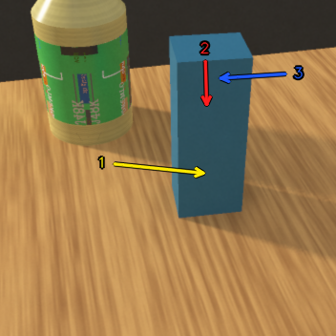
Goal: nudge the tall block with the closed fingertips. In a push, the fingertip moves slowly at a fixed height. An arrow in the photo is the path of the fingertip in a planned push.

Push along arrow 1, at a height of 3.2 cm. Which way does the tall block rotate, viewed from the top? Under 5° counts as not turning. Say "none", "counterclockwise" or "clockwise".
counterclockwise
